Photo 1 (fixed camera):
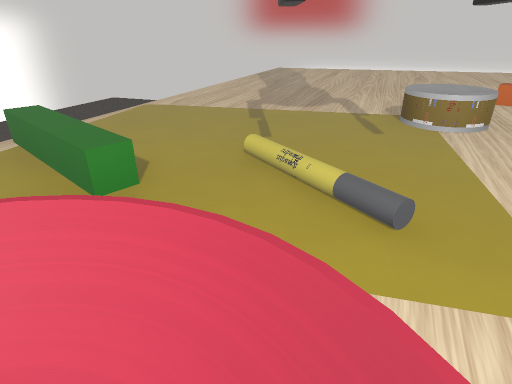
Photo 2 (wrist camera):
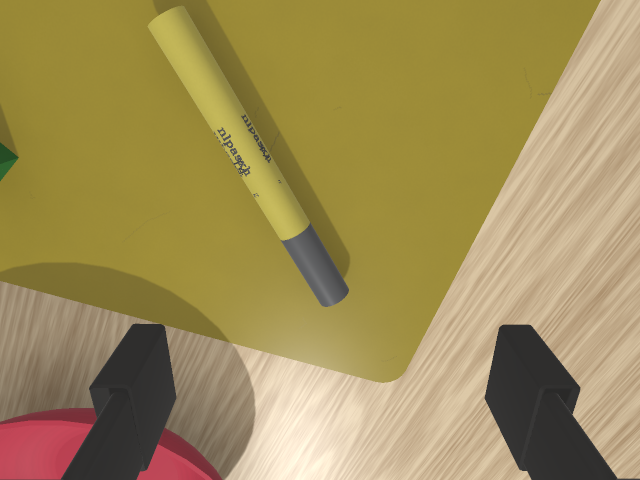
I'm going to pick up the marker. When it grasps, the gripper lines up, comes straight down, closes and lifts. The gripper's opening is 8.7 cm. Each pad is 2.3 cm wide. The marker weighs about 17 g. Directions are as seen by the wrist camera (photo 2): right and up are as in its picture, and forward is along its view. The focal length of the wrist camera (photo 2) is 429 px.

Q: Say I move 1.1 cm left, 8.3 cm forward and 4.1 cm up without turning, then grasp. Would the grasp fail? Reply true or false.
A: false
